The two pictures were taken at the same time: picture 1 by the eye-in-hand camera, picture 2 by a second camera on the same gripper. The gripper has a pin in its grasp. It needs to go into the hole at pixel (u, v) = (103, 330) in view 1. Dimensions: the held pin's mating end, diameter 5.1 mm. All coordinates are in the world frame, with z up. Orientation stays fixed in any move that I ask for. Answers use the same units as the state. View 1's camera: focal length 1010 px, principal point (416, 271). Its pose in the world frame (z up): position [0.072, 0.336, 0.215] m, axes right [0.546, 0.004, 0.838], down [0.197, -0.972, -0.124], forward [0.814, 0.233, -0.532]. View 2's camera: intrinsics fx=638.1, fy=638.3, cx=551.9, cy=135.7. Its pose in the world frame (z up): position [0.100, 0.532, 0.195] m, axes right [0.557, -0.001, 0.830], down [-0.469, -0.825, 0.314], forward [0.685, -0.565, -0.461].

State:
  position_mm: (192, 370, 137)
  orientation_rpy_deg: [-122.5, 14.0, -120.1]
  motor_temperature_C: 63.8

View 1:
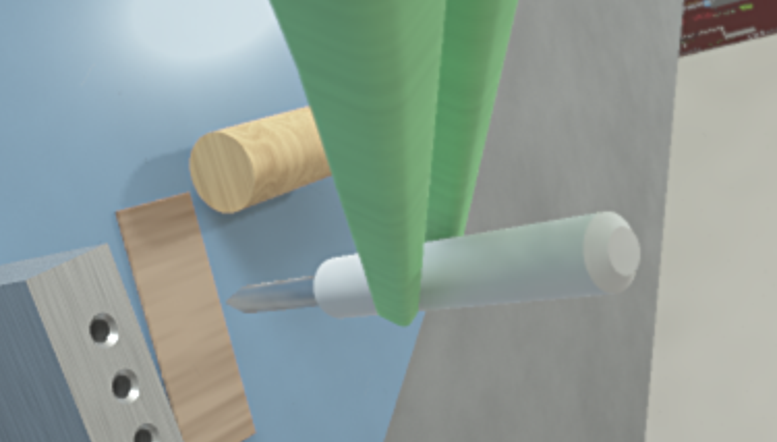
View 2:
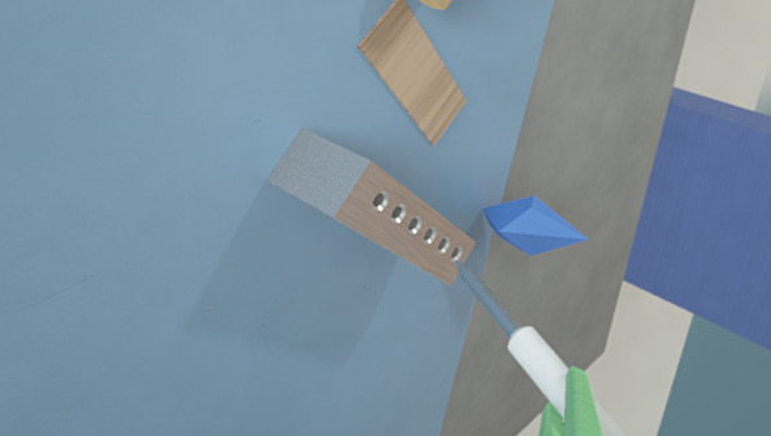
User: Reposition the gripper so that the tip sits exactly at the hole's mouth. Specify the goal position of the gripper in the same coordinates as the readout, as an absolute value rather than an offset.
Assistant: (200, 370, 93)
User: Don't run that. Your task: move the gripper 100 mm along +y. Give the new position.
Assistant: (192, 470, 137)
